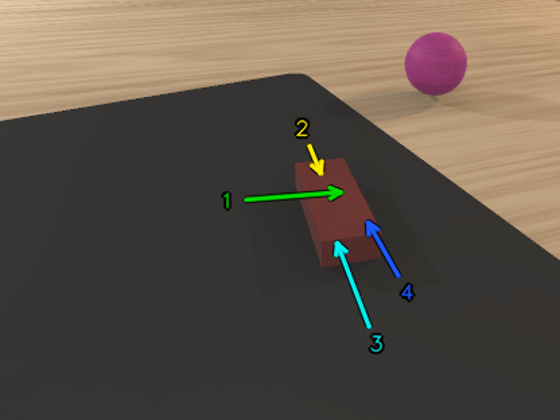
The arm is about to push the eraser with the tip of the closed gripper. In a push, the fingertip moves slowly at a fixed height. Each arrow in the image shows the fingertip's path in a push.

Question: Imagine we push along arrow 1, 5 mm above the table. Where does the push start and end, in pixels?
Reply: From (246, 199) to (340, 192)

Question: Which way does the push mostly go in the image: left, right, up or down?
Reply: right

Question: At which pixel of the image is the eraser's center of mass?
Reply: (333, 206)

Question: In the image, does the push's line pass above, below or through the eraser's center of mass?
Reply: Above it

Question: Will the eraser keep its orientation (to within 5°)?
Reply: No
